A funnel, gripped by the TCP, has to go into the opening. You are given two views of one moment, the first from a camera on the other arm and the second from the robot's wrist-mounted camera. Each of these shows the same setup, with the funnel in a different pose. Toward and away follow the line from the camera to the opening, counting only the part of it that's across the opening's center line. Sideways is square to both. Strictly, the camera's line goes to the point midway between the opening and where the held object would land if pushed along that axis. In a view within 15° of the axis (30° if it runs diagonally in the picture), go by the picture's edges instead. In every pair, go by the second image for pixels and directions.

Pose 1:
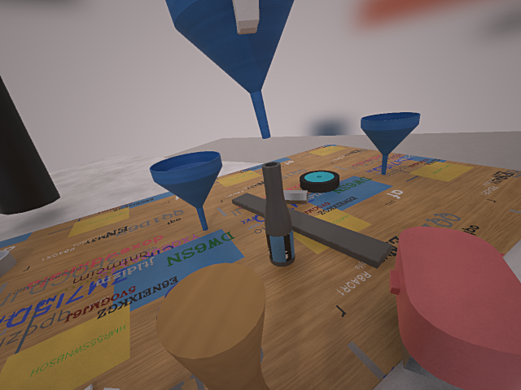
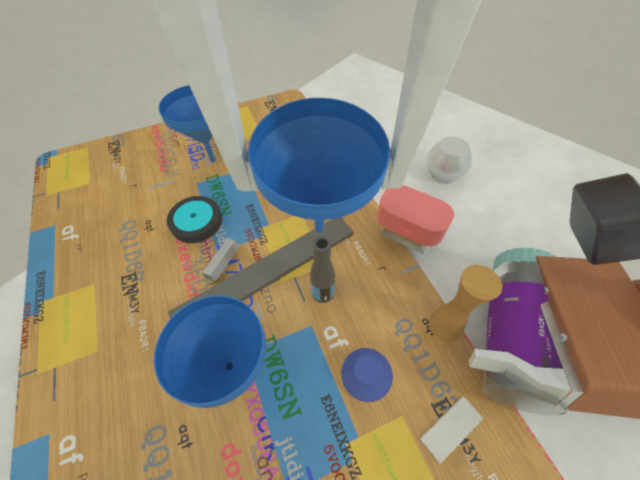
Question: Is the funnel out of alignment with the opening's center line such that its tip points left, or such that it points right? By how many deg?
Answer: 1° left
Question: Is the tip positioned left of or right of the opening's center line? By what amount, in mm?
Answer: 1.4 mm left
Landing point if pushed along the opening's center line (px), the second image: x=319, y=244
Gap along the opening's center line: 16.2 mm

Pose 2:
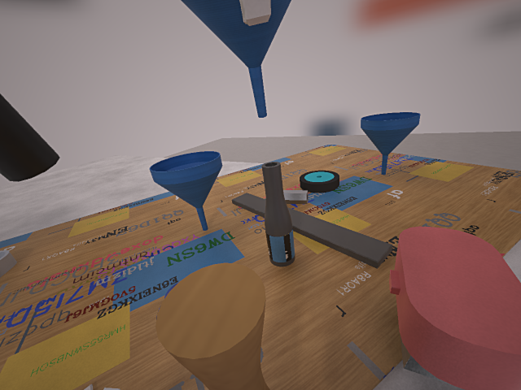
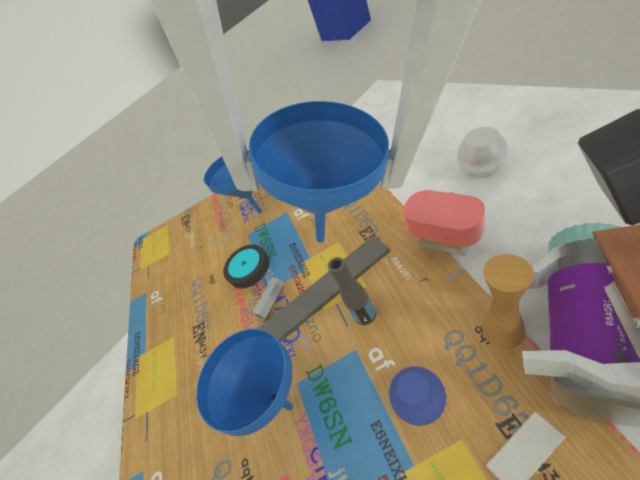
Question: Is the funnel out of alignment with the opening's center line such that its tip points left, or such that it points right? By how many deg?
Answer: 17° left
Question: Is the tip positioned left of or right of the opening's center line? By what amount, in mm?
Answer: 0.6 mm left
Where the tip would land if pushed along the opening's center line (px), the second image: x=335, y=266
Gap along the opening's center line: 28.7 mm

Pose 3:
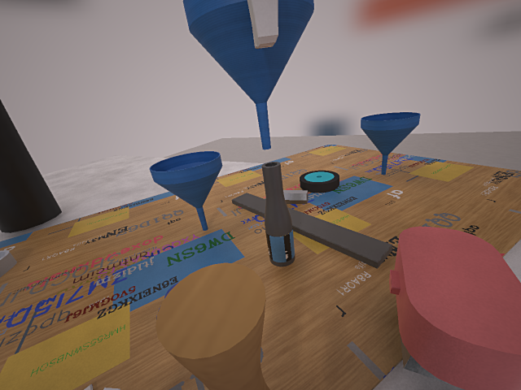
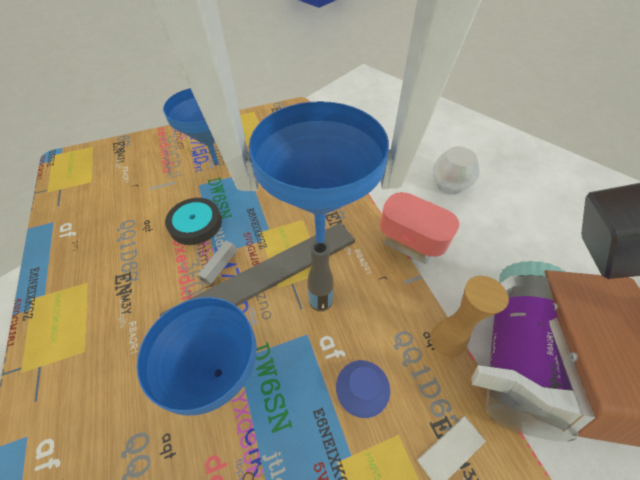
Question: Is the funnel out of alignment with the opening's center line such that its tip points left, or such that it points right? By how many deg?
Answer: 0°
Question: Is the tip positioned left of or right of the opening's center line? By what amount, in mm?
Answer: 0.2 mm right
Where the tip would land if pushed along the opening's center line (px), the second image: x=320, y=249
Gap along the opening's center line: 10.2 mm

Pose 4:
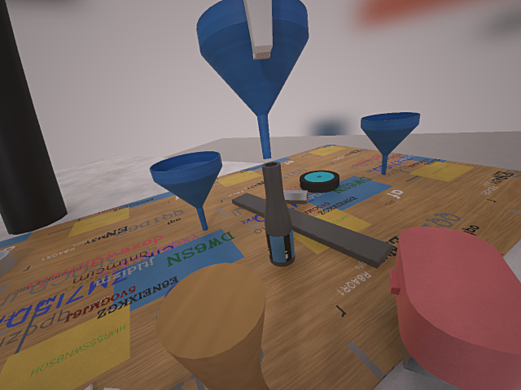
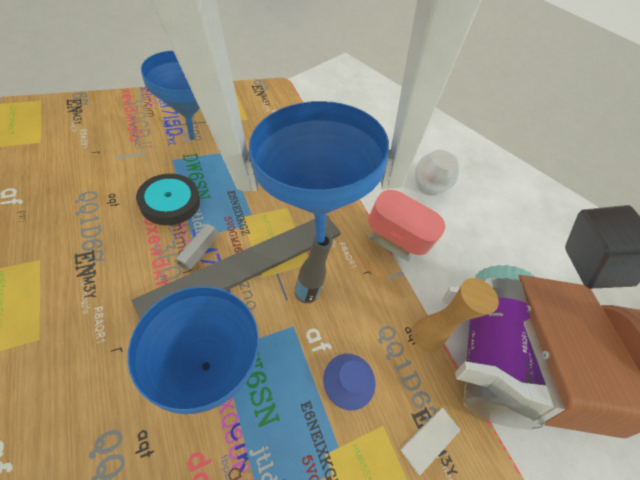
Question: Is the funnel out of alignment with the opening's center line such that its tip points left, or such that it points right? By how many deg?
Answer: 10° right
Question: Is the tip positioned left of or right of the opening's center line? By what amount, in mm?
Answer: 1.9 mm left
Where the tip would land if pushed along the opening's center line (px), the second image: x=319, y=242
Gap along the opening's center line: 3.4 mm
